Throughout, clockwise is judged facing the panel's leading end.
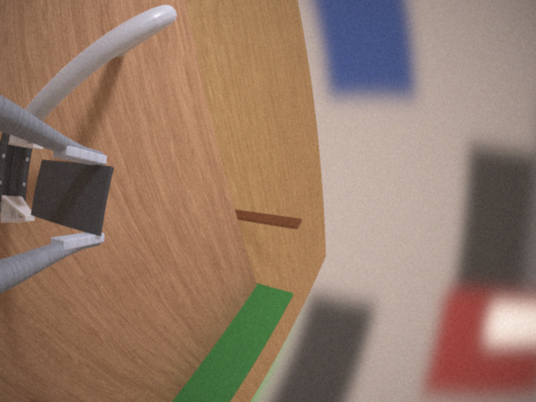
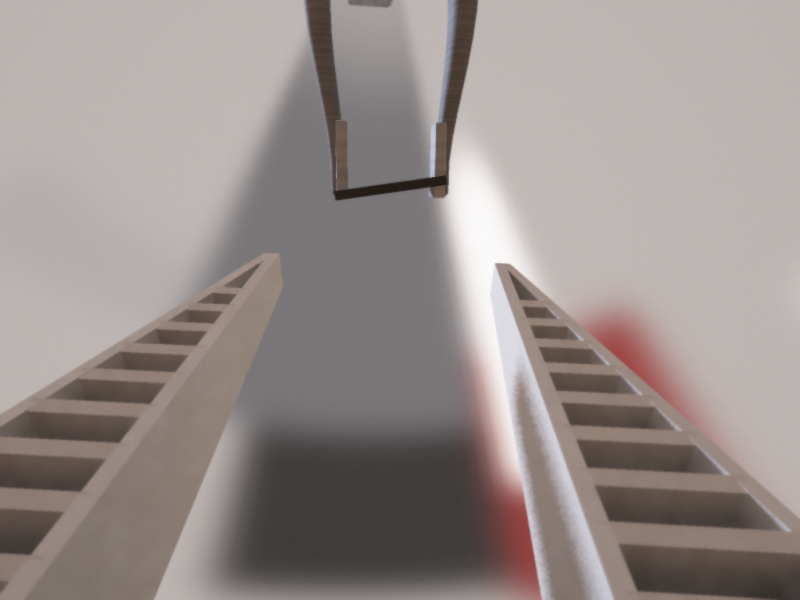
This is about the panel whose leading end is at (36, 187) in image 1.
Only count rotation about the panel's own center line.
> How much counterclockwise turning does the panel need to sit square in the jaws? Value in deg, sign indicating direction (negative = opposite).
-8
